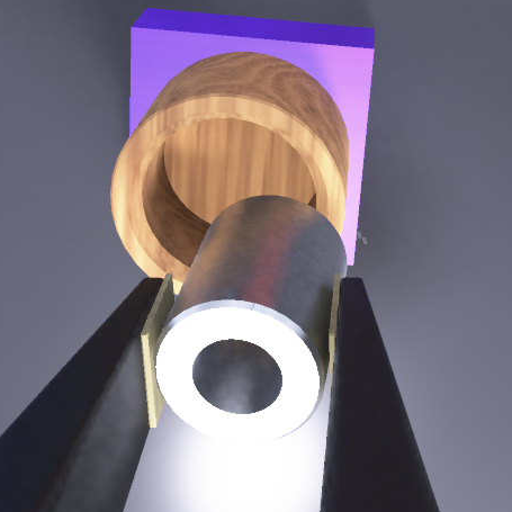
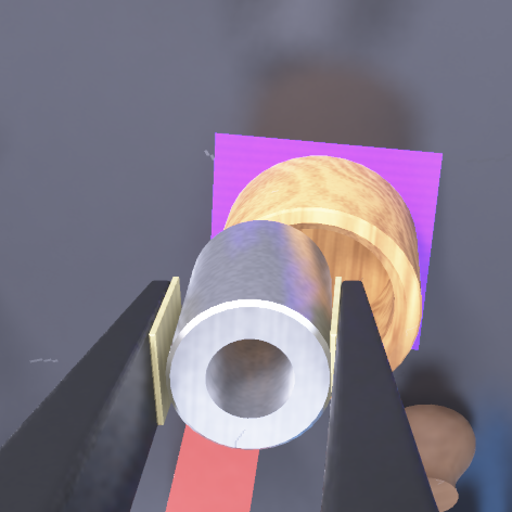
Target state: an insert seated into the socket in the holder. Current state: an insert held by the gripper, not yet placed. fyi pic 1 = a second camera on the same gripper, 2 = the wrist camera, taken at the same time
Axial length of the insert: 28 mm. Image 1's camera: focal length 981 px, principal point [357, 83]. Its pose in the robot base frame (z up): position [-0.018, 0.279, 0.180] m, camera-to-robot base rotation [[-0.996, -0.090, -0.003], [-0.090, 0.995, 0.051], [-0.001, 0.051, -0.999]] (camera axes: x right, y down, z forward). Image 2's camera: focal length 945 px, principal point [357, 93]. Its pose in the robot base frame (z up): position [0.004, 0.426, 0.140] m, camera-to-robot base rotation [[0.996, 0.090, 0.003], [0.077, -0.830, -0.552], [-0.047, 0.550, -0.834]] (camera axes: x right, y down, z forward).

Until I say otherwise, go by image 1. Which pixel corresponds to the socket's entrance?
[227, 205]

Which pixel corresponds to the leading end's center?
[274, 259]

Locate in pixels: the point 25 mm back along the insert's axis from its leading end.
[242, 362]

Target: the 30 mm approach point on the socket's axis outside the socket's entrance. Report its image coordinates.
[191, 306]

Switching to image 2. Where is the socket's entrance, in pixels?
[312, 308]

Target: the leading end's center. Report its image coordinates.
[261, 285]

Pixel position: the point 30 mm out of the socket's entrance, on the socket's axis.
[296, 423]

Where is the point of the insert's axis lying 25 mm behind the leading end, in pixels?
[251, 366]

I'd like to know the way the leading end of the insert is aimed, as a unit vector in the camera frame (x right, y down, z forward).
[-0.04, -0.25, 0.97]

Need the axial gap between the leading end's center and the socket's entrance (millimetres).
4.5 mm

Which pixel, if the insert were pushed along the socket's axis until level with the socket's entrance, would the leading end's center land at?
[264, 271]

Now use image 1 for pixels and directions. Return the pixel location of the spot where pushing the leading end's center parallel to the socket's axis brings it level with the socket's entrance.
[277, 245]

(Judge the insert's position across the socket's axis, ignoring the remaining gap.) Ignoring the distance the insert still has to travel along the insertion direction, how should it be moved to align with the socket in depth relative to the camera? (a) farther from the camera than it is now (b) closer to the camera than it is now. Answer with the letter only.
b

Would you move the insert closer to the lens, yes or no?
Yes

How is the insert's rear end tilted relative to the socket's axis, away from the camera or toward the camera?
away

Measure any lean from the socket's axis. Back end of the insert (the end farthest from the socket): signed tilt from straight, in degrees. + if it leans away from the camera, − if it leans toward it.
4.7°

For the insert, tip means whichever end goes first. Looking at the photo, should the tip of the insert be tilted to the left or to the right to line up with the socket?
To the left.
